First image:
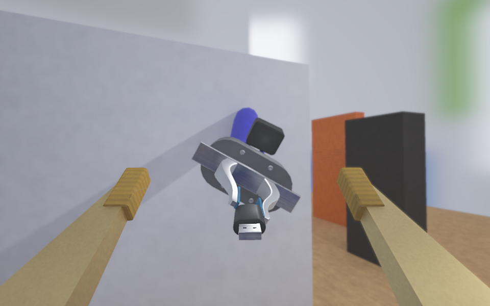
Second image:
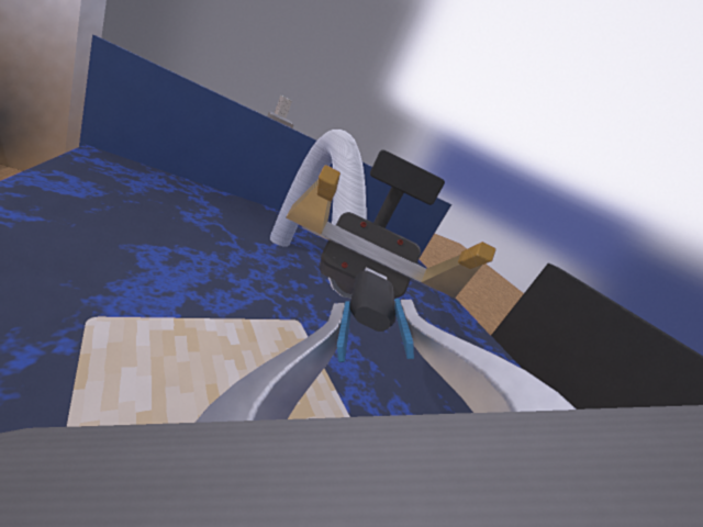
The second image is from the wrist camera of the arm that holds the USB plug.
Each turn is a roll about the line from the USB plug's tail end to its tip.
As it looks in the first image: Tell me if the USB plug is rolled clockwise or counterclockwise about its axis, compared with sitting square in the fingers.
Counterclockwise
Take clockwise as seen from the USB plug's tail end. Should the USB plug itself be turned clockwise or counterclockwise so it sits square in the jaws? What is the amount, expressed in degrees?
Counterclockwise, 30.2°
